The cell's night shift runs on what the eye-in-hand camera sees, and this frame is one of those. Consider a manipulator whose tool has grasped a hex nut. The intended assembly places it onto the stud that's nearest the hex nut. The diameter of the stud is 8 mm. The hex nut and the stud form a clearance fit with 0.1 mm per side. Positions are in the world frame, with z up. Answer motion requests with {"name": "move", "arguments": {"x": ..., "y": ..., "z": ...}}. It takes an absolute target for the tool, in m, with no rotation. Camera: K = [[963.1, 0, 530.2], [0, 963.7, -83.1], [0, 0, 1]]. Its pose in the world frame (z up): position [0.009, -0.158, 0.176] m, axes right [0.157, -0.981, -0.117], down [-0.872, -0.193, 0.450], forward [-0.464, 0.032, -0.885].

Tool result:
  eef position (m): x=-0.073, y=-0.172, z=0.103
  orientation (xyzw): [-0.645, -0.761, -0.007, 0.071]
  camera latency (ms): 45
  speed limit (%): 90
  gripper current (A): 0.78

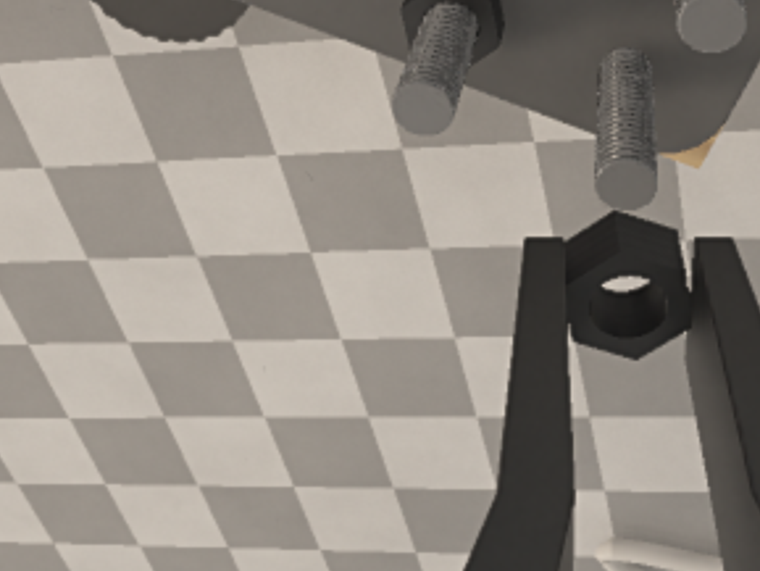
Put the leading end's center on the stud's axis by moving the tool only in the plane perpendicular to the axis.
{"name": "move", "arguments": {"x": -0.072, "y": -0.172, "z": 0.103}}
